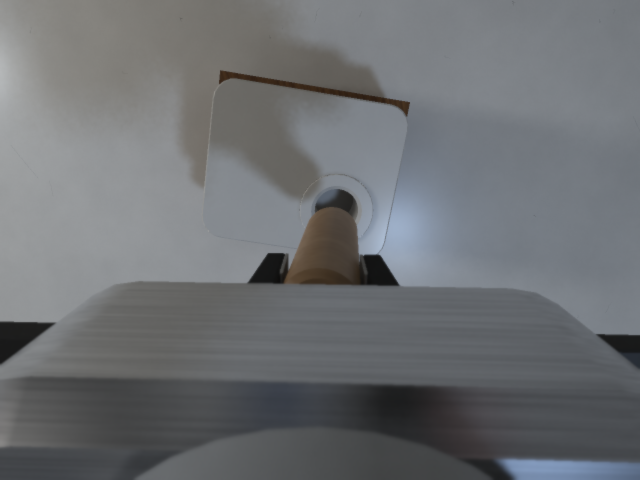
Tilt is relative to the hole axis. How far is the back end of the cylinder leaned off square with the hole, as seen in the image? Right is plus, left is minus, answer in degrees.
-5°
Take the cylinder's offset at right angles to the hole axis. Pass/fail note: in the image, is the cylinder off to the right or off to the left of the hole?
Off to the left
